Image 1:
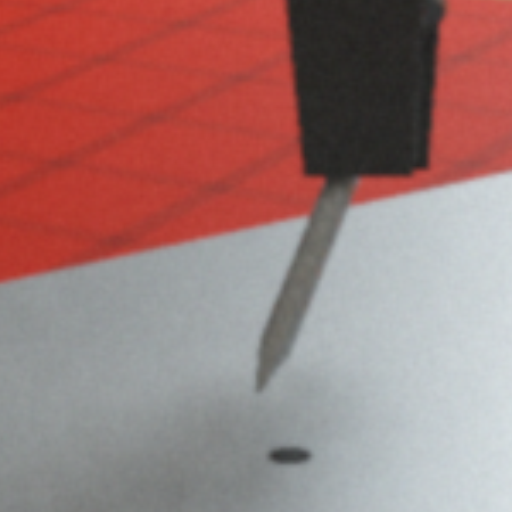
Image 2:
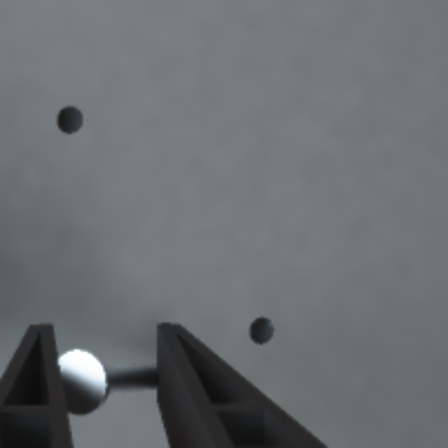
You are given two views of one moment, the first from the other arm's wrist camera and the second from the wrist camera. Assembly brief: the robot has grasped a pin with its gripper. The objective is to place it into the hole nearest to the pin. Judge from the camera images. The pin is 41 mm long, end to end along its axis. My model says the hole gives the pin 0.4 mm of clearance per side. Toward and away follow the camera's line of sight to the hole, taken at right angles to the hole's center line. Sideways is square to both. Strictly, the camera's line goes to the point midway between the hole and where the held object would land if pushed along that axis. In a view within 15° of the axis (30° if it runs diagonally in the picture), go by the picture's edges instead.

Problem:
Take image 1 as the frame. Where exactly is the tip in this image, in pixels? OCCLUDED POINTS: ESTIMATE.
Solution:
(257, 391)
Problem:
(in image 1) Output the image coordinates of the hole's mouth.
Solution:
(289, 455)
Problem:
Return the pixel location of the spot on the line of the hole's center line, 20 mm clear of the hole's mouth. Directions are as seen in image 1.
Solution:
(287, 225)
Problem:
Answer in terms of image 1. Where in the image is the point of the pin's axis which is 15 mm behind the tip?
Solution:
(317, 242)
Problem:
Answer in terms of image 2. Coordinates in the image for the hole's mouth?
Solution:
(261, 330)
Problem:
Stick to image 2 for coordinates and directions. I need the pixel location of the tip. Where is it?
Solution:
(216, 370)
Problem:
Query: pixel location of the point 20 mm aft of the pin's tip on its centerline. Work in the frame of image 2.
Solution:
(157, 375)
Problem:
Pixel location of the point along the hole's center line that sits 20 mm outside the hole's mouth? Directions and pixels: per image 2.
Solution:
(338, 380)
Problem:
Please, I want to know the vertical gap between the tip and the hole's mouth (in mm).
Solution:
2.3
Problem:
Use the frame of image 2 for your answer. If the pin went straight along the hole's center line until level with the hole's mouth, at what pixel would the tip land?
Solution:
(208, 364)
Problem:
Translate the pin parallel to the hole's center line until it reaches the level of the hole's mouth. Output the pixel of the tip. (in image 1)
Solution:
(257, 417)
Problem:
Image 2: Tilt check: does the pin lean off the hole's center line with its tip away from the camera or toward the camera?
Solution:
Away
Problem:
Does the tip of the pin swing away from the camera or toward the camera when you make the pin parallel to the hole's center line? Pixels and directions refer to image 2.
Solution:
Toward
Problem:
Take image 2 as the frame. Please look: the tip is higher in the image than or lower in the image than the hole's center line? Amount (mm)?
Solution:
7.8 mm lower
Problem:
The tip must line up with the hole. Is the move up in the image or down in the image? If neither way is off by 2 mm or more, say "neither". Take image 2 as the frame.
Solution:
Up
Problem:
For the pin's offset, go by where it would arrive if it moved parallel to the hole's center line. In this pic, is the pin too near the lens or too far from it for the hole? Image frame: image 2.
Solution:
Too near
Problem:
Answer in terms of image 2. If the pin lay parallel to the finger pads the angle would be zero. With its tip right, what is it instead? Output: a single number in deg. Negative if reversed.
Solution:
29.7
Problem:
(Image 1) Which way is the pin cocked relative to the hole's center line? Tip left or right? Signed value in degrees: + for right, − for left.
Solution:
-20.8
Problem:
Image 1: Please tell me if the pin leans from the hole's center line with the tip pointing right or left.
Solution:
Left
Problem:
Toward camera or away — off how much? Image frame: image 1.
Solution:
8.4 mm away from the camera.
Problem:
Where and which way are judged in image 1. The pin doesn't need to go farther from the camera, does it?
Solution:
No, it doesn't.
